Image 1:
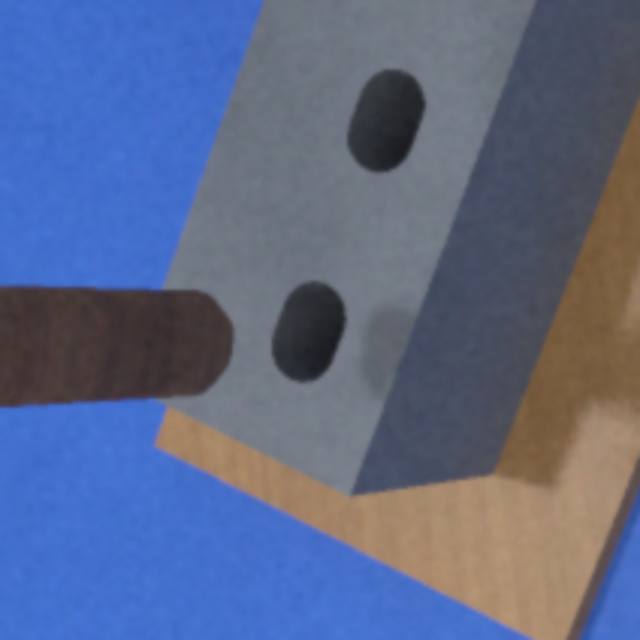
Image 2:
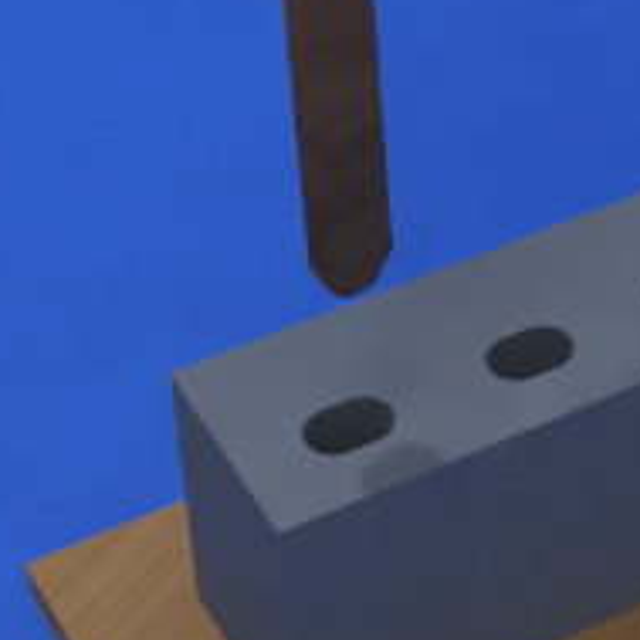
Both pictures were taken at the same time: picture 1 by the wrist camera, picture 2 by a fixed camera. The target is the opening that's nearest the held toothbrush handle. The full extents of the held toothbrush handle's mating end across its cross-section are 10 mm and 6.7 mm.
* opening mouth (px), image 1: (308, 332)
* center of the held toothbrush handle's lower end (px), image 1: (214, 343)
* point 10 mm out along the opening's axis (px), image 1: (262, 331)
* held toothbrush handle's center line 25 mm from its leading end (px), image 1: (60, 345)
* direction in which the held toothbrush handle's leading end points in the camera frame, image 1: [0.41, -0.02, 0.91]
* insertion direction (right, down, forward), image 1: [0.41, -0.01, 0.91]
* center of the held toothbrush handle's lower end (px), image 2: (353, 281)
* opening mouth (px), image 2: (348, 425)
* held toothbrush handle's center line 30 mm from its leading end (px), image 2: (334, 70)
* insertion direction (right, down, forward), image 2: [-0.03, 0.80, 0.60]
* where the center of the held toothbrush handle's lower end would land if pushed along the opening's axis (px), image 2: (365, 444)
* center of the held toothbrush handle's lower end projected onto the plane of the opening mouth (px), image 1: (337, 343)
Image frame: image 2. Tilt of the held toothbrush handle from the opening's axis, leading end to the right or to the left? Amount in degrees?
right, 1°
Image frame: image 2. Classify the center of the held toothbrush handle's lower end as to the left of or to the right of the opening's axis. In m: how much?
right, 0.0017 m
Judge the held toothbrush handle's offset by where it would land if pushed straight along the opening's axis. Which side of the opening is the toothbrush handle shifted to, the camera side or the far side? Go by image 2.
The camera side, 3.3 mm.
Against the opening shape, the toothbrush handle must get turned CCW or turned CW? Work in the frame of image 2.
CW
